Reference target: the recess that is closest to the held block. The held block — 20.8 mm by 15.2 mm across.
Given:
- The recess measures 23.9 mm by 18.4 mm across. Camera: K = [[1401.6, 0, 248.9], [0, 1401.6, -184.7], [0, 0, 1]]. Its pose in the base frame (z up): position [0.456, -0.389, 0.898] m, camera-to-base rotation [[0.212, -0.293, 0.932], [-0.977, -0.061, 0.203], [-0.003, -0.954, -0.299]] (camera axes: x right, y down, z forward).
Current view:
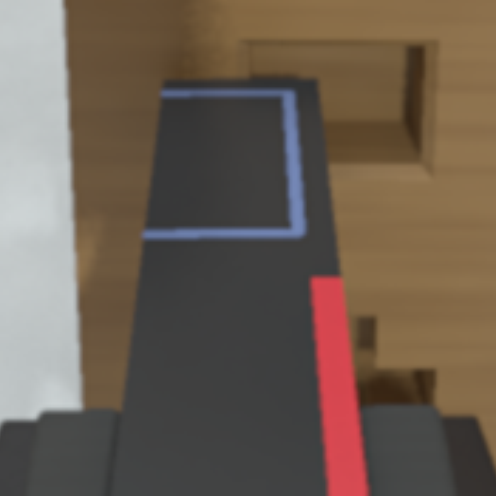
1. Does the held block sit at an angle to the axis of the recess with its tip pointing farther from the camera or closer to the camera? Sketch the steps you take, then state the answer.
If it were straight, the held block would be seen about 30° from end-on
It's seen about 27° from end-on
Its back end leans 30 - 27 = 3° closer to the camera, so its tip points farther from the camera
Answer: Farther
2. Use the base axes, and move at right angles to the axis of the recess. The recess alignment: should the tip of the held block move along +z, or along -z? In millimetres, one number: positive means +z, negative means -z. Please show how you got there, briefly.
Move right ≈ 13.1 mm, along [0.20, -0.98, 0.03]
Move farther from the camera ≈ -1.6 mm, along [0.01, -0.03, -1.00]
z: 13.1 × 0.03 + -1.6 × -1.0 = 2.0 mm
Answer: 2.0
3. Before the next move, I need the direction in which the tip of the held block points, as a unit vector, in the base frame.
[0.98, 0.22, -0.05]
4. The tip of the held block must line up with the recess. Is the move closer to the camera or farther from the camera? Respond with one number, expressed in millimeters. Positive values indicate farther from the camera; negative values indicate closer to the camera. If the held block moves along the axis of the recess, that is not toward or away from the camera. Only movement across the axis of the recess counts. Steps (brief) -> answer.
Tip at (240, 130), recess at (336, 111)
Gap along the axis ≈ 1.8 mm
Pushed straight in, it lands at (241, 123)
Its miss has a component of 10.2 px farther from the camera
Scale that way ≈ 6.51 px/mm
Offset = 10.2 / 6.51 = 1.6 mm
Answer: -1.6
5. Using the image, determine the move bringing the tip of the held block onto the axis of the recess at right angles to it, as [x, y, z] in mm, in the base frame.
[2.6, -12.8, 1.9]
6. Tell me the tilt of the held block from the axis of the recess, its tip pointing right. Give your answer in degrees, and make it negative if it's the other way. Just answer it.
-1
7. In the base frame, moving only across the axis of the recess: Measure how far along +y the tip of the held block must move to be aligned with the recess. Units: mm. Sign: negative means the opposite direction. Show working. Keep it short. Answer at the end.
Move right ≈ 13.1 mm, along [0.20, -0.98, 0.03]
Move farther from the camera ≈ -1.6 mm, along [0.01, -0.03, -1.00]
y: 13.1 × -0.98 + -1.6 × -0.03 = -12.8 mm
Answer: -12.8
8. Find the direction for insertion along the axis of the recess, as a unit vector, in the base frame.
[0.98, 0.20, 0.00]
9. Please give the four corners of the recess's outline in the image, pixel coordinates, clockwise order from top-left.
(248, 49), (427, 50), (422, 170), (249, 169)
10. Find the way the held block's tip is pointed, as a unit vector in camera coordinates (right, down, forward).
[0.00, -0.25, 0.97]
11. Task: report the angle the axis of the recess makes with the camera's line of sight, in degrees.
29 degrees
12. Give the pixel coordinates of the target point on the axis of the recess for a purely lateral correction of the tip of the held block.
(337, 117)
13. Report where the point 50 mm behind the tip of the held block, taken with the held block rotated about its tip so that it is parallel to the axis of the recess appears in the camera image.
(230, 382)
